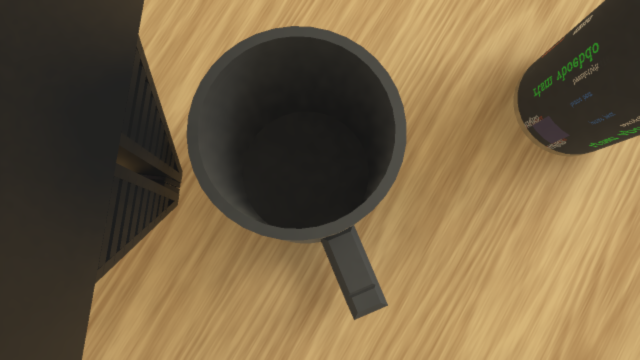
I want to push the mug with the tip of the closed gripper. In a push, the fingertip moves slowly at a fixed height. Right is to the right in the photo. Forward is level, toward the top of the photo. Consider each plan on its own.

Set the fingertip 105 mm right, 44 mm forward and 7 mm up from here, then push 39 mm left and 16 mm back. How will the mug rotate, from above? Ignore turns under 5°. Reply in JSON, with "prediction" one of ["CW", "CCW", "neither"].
{"prediction": "CCW"}

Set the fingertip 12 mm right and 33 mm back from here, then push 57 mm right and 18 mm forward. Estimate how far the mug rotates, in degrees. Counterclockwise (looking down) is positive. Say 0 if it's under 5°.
39

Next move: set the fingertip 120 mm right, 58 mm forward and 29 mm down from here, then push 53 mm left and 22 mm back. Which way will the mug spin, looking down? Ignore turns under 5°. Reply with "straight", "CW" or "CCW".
CCW

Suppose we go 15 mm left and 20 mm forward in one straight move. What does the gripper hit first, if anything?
Nothing
